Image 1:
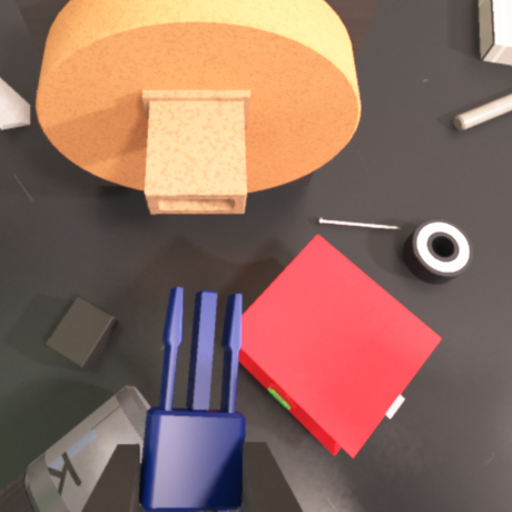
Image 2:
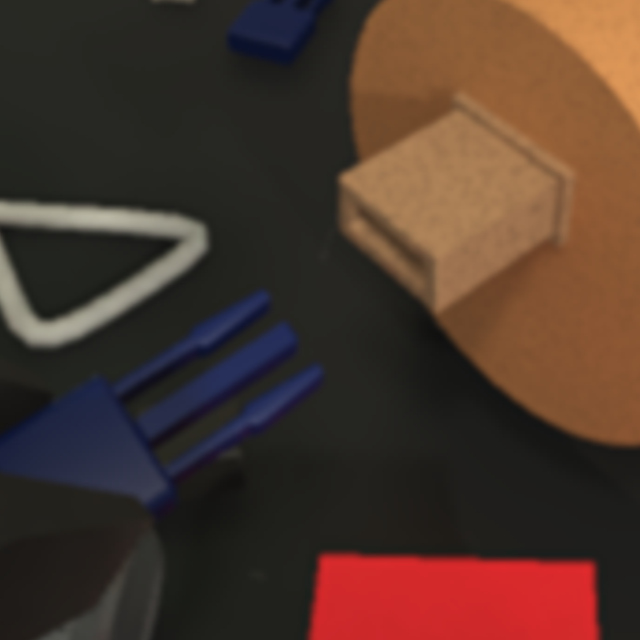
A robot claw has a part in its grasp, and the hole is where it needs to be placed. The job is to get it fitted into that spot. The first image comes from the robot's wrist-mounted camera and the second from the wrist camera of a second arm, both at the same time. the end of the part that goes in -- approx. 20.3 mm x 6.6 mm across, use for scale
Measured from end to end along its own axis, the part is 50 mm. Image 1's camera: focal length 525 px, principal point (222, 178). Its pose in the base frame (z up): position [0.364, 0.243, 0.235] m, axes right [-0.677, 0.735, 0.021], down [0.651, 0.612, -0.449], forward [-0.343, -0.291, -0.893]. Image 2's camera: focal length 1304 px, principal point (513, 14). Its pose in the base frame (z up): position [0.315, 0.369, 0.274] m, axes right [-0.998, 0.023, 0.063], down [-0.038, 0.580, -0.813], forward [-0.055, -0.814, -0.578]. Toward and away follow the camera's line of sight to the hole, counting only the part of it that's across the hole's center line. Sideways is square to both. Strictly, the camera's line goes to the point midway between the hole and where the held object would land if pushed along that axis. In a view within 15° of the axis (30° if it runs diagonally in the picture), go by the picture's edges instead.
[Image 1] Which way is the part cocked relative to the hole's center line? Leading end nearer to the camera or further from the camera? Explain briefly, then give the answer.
If it were straight, the part would be seen about 76° from end-on
It's seen about 84° from end-on
Its tail end leans 84 - 76 = 8° further from the camera, so its leading end points nearer to the camera
=> Nearer

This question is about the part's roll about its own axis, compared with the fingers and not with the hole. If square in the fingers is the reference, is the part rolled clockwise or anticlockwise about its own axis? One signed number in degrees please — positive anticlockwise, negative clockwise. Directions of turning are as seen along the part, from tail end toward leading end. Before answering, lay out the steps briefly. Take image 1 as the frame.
Across its leading end, its midline runs from (173, 288) to (238, 295)
Square in the fingers, that would run from (172, 289) to (240, 294)
So it's rolled about 15° clockwise
=> -15

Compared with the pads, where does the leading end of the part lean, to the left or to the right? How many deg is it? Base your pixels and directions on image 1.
4° right

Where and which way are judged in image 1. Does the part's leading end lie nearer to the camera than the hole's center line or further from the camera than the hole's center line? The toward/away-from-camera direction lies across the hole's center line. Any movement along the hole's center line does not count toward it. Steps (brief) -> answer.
Image 1: leading end at (206, 291), hole at (196, 204)
Image 2: leading end at (292, 337), hole at (386, 244)
Let g be the gap along the axis, d the offset away from image 1's camera, and s the offset to the right in image 1
s ≈ 2.8 mm
In image 1 it looks 23.3 mm out along the axis: 0.92 g + 0.4 d = 23.3
In image 2 it looks 4.9 mm across the axis (down is positive): 0.59 d + 0.81 s = 4.9
Solving: g = 23.4 mm, d = 4.5 mm
=> Further

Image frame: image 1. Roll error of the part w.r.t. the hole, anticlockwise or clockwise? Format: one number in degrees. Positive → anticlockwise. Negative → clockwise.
-18

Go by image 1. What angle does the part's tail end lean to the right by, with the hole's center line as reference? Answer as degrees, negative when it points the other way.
-4

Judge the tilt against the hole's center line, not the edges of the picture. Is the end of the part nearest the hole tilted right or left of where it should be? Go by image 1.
right
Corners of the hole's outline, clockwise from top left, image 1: (156, 199), (235, 198), (234, 210), (159, 210)
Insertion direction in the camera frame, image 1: [-0.01, -0.89, 0.45]
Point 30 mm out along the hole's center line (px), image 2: (250, 329)
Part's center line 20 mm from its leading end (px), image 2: (190, 404)
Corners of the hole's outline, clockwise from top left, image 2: (349, 198), (425, 261), (424, 292), (349, 228)
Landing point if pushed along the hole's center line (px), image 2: (395, 270)
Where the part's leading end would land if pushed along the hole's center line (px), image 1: (206, 211)

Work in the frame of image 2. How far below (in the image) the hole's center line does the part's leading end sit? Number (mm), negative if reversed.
+4.9
